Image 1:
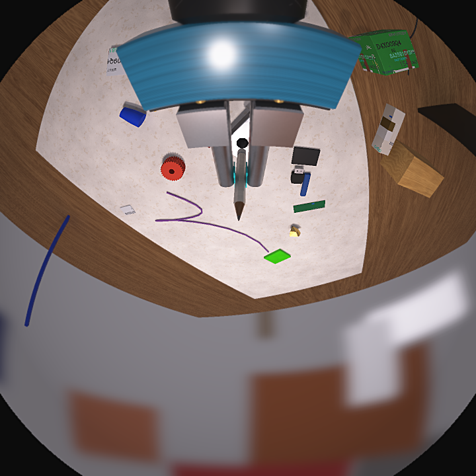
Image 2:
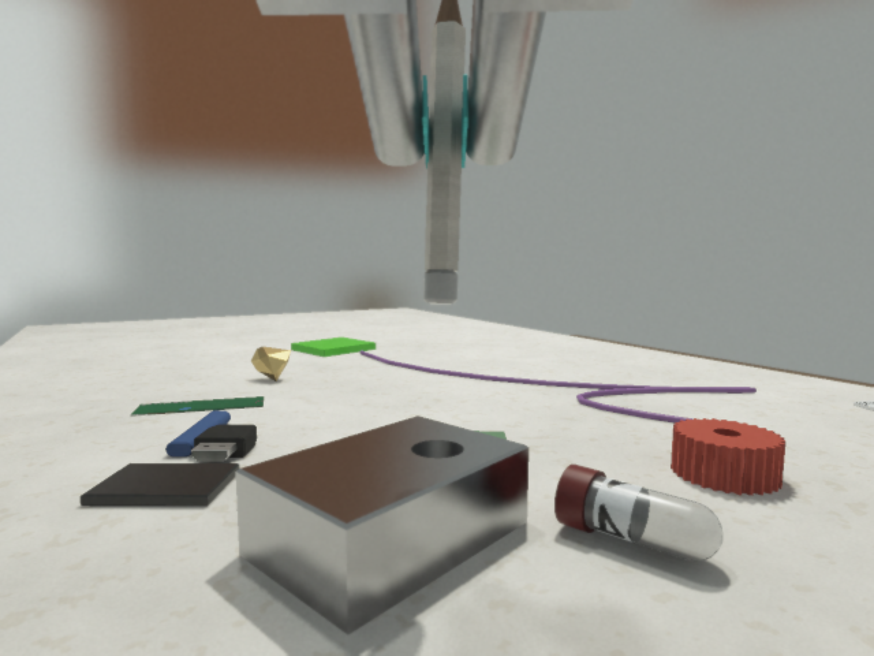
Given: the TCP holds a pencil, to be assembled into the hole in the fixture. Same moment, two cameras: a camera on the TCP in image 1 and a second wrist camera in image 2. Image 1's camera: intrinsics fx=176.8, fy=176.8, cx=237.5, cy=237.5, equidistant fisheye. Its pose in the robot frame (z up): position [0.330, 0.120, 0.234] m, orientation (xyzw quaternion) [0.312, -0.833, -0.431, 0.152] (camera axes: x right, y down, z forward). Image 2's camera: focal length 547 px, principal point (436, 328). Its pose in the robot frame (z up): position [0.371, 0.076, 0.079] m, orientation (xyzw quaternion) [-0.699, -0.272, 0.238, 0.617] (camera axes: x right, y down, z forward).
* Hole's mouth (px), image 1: (242, 143)
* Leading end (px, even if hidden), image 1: (241, 151)
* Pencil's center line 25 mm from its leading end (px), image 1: (241, 165)
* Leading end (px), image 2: (440, 303)
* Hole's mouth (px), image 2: (437, 448)
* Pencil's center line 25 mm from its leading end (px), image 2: (443, 208)
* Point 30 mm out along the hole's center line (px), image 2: (437, 346)
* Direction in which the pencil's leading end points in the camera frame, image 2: [-0.03, 1.00, 0.01]
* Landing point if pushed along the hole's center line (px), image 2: (439, 460)
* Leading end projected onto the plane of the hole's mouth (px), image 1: (241, 136)
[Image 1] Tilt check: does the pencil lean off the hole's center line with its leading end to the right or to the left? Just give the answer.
Right
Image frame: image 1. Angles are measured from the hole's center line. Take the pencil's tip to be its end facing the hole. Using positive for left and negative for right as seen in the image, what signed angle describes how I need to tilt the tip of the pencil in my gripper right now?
1.6°
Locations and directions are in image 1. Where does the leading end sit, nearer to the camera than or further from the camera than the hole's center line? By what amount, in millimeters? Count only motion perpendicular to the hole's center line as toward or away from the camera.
9.3 mm nearer
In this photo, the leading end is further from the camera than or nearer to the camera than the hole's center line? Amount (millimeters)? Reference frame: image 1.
9.3 mm nearer
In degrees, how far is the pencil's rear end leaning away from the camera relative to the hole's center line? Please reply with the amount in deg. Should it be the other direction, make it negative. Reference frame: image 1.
6.9
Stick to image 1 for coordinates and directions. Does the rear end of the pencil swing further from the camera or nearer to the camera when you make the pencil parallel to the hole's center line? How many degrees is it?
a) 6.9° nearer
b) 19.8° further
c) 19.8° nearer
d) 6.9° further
a
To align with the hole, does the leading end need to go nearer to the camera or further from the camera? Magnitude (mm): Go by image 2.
9.3 mm further
